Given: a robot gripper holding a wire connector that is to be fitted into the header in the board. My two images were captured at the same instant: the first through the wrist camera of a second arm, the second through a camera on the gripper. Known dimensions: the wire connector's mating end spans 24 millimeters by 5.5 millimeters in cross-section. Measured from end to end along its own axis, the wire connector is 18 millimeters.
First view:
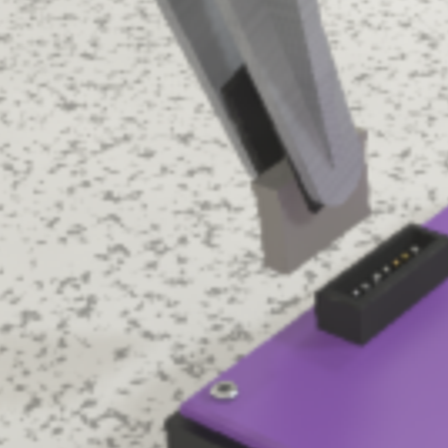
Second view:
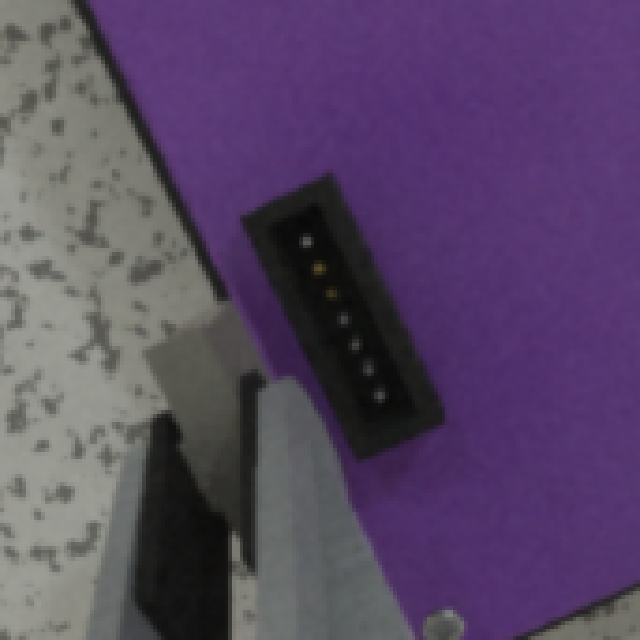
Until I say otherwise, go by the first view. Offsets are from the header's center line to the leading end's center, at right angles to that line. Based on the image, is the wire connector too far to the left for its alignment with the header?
Yes
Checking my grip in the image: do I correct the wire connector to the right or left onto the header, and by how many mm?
Right, 12 mm
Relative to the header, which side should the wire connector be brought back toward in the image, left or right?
Right
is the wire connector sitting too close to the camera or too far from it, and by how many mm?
too far from the camera, 4 mm
